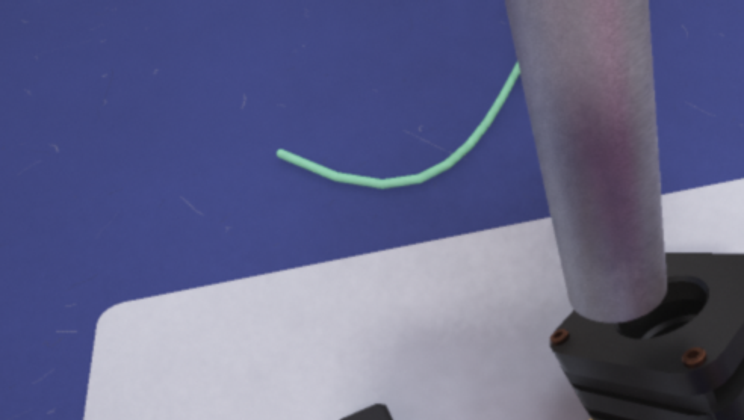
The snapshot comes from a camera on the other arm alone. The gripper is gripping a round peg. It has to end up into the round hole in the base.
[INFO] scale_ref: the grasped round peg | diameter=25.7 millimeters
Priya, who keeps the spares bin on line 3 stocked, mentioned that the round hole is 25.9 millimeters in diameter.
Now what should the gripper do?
Swing the round peg's back end 13° to the left and 11° further from the camera, pivoting on its tip. Shift the round peg 9.1 mm to the right and 7.2 mm further from the camera. Then guide it straight in.

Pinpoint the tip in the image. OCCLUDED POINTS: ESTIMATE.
(617, 294)

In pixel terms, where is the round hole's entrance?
(660, 305)

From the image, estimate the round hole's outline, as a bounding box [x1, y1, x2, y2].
[617, 277, 704, 336]

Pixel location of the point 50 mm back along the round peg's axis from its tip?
(591, 106)

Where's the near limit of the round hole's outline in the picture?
(671, 329)

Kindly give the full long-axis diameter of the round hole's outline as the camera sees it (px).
93 px

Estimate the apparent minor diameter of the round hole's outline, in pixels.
49 px

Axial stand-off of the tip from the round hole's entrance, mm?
12.9 mm

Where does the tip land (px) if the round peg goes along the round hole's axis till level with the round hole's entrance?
(635, 332)

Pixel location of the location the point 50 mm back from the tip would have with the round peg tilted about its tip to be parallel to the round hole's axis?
(532, 110)
